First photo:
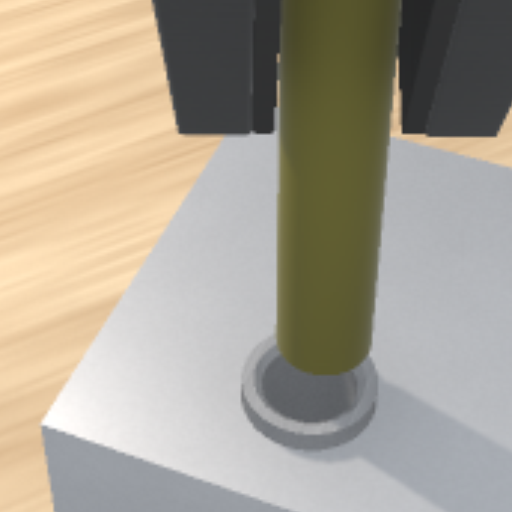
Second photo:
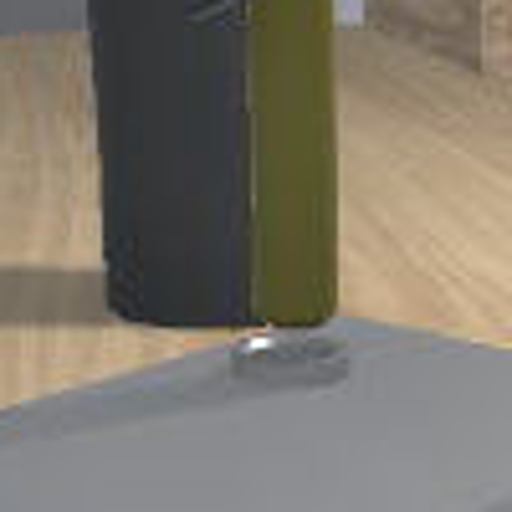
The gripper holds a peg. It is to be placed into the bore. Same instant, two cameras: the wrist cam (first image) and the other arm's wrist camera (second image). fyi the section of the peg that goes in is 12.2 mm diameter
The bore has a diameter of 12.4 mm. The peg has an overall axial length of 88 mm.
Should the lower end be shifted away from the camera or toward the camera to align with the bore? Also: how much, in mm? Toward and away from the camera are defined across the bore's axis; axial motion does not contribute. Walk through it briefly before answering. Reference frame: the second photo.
The second photo: lower end at (296, 323), bore at (290, 349)
The first photo: lower end at (323, 348), bore at (309, 379)
Let g be the gap along the axis, d the offset away from the second photo's camera, and s the offset to the right in the second photo
s ≈ 0.9 mm
In the second photo it looks 3.6 mm out along the axis: 0.96 g + 0.27 d = 3.6
In the first photo it looks 1.5 mm across the axis (right is positive): -0.91 d - 0.41 s = 1.5
Solving: g = 4.3 mm, d = -2.1 mm
Answer: away, 2.1 mm

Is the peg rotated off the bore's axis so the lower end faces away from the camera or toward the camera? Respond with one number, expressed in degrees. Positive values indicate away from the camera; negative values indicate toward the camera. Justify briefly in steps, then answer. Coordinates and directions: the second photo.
If it were straight, the peg would be seen about 75° from end-on
It's seen about 76° from end-on
Its top leans 76 - 75 = 1° away from the camera, so its lower end points toward the camera
Answer: -1

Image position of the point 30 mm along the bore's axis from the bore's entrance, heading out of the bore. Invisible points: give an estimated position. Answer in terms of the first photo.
(320, 211)

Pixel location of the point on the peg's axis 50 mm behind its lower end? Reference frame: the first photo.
(339, 34)

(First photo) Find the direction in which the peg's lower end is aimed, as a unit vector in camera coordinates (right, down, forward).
[0.01, 0.71, 0.70]

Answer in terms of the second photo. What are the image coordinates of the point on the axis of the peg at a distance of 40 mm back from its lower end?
(291, 44)

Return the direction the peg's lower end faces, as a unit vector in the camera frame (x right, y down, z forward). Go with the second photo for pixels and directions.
[0.04, 0.97, 0.26]

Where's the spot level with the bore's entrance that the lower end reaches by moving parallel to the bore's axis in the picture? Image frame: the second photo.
(296, 352)

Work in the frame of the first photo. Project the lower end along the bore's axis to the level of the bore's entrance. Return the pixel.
(321, 370)

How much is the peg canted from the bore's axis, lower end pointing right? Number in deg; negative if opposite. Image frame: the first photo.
1
